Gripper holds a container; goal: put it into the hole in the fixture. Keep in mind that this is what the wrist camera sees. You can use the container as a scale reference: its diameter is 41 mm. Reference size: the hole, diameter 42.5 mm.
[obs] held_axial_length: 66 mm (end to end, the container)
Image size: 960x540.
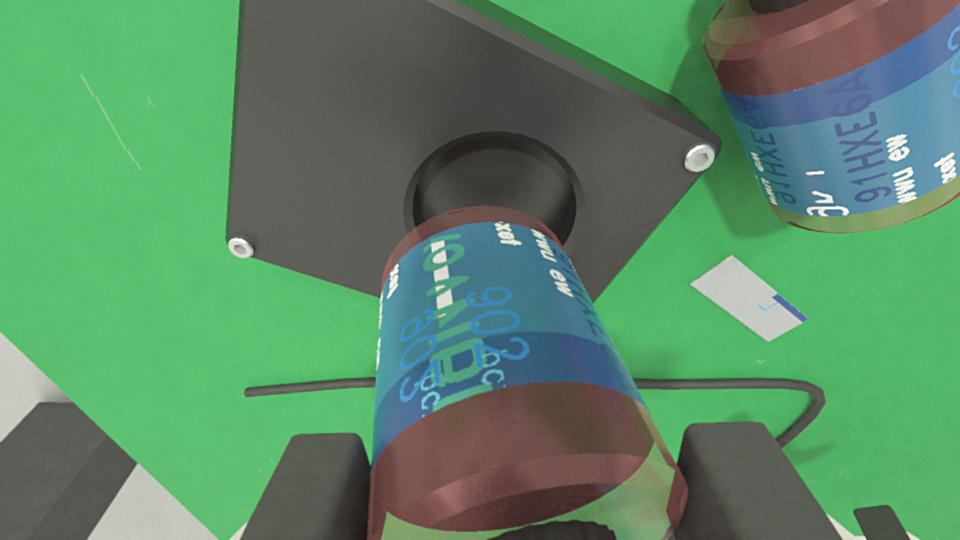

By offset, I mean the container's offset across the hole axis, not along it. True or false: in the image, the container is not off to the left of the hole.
False

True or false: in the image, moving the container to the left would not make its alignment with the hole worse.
False

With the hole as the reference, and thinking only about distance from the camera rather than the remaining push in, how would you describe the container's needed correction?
Closer to the camera

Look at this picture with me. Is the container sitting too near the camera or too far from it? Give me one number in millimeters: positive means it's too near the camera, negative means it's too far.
-3.5 mm

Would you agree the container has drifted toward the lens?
No

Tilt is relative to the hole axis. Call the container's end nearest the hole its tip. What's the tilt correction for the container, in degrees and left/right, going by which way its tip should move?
10° right
